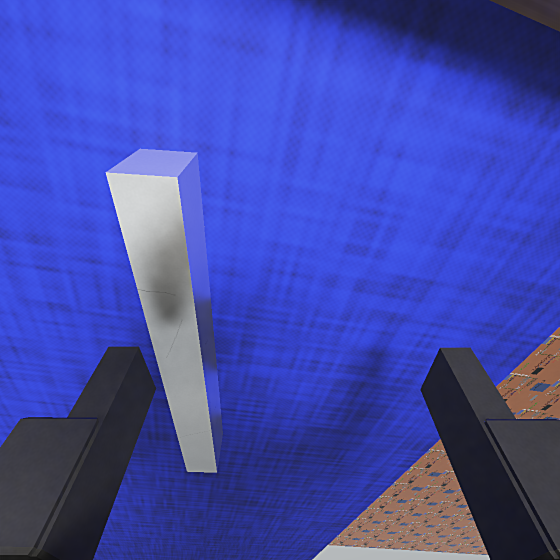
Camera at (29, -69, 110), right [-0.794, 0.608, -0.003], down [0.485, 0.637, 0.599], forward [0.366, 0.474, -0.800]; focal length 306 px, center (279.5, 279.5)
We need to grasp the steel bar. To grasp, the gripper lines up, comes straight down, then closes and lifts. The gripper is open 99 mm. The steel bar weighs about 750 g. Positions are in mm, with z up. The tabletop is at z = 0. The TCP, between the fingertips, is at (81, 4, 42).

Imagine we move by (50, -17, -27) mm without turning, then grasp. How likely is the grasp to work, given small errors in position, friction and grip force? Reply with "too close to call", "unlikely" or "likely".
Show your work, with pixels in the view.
Open fingertips: (69, 341) and (285, 342)
Their height above the table: 15 mm
Way in: clear.
The fingers overlap it by 10 mm from their tips.
Width at the pads: 19 mm
Once gripped, the pads press on it head-on.
Weight: about 750 g
Center of mass: (190, 361), 18 mm horizontally from the middle of where it's gripped
The pads can hold that.
Answer: likely

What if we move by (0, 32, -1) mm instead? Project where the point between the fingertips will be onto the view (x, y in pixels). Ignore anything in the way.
(335, 405)

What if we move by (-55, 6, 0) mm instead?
(449, 306)

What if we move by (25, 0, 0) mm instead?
(237, 391)

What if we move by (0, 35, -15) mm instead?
(334, 379)

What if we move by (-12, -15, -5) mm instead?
(289, 317)

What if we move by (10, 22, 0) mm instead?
(300, 403)
